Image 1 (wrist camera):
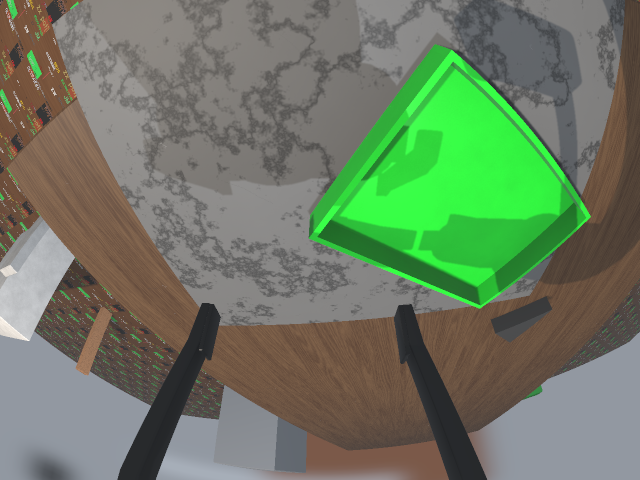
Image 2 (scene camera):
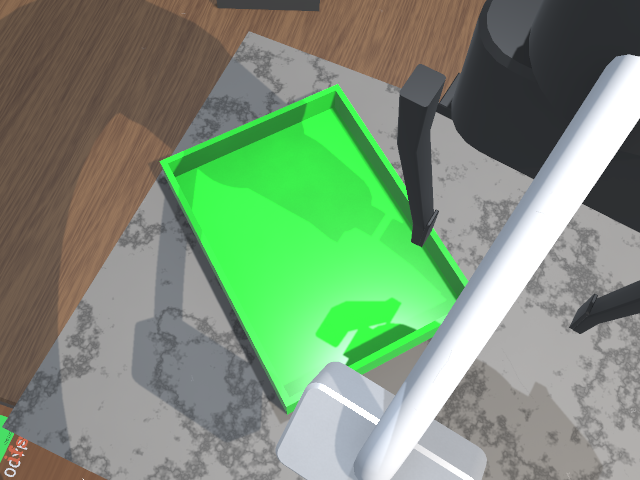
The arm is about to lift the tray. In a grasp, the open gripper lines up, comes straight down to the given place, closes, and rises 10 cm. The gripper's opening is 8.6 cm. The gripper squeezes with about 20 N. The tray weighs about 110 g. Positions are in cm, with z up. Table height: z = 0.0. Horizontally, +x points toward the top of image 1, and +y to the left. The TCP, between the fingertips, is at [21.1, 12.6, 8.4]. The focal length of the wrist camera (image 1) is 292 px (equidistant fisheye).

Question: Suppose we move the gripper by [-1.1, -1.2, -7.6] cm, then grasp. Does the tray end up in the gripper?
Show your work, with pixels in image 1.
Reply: Open fingertips: [265, 225] and [391, 224]
Their height above the table: 0.8 cm
Way in: clear.
The fingers overlap it by 1.5 cm from their tips.
Width at the pads: 2.0 cm
Once gripped, the pads press on it about 20° from head-on.
Weight: about 110 g
Center of mass: [470, 209], 10.7 cm horizontally from the middle of where it's gripped
The pads can hold that.
Answer: Yes.

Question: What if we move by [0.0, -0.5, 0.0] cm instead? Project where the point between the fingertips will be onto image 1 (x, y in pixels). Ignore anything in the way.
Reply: [315, 313]

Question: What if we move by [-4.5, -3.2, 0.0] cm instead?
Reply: [361, 352]

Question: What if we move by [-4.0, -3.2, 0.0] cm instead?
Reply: [362, 348]

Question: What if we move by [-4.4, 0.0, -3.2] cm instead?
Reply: [309, 306]

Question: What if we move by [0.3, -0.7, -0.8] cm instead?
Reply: [320, 295]

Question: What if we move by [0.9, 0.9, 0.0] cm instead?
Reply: [283, 301]

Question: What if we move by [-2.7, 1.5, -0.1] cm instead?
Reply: [279, 335]

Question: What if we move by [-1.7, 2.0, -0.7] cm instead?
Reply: [270, 318]
